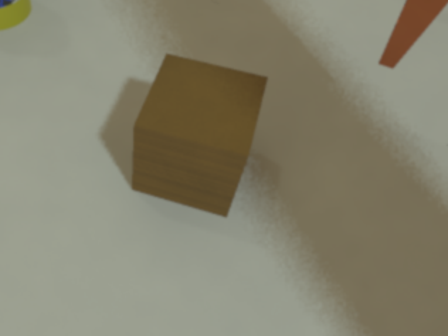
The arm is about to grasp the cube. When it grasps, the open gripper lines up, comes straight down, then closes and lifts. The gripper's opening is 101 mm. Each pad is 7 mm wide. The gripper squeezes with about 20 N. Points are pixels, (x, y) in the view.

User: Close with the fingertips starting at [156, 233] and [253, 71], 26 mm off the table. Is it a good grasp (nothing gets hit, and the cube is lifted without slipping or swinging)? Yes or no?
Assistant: Yes
